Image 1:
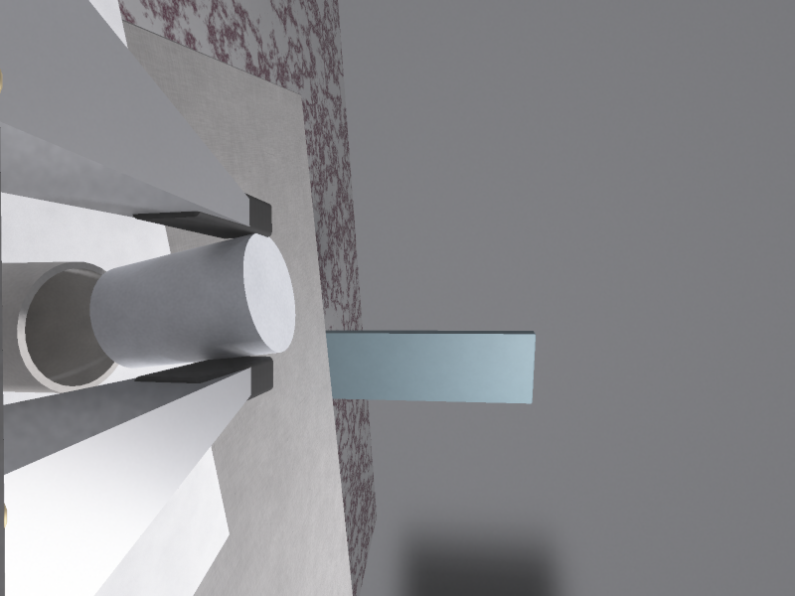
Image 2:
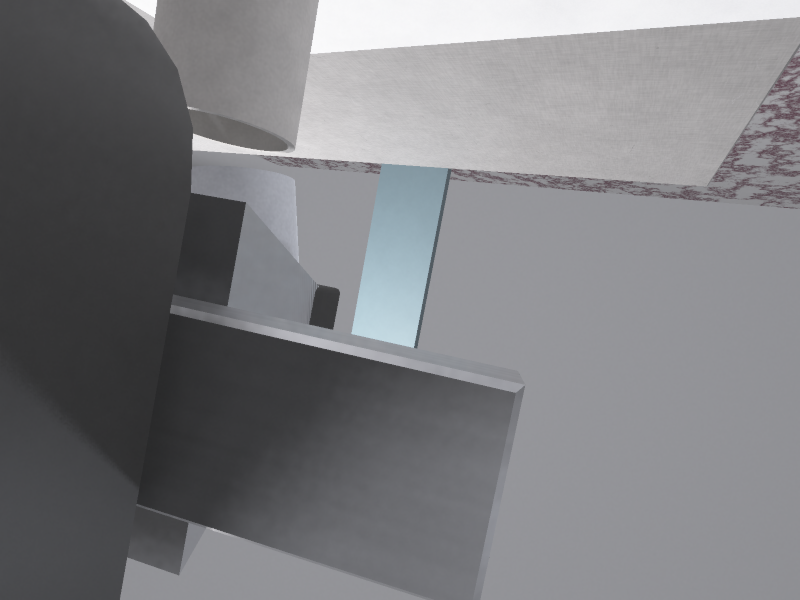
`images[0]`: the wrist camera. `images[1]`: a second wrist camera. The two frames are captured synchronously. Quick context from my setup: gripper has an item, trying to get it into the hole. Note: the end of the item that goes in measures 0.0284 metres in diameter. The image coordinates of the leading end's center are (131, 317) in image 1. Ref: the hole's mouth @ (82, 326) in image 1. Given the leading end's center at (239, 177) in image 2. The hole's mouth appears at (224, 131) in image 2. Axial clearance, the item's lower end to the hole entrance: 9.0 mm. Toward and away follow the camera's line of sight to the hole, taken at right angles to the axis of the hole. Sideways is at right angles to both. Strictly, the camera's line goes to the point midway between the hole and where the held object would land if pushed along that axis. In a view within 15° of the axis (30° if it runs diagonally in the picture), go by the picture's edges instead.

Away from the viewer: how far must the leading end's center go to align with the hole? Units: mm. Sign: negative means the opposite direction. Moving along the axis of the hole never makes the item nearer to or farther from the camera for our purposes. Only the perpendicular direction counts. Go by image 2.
-3.6
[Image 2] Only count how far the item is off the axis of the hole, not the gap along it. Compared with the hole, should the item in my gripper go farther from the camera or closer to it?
It should go closer to the camera.
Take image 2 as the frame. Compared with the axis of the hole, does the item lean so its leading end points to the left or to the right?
left
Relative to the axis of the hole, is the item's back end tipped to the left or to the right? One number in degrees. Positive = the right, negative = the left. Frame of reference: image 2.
9
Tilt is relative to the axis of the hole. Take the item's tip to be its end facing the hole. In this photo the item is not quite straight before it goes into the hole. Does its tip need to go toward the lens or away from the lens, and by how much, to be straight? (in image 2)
Toward the lens, 4°
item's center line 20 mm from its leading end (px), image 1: (204, 304)
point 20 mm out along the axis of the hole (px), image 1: (156, 327)
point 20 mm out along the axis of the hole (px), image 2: (211, 217)
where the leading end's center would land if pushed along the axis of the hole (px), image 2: (245, 140)
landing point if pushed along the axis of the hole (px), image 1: (100, 317)
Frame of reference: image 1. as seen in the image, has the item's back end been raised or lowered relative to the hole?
it's been raised.
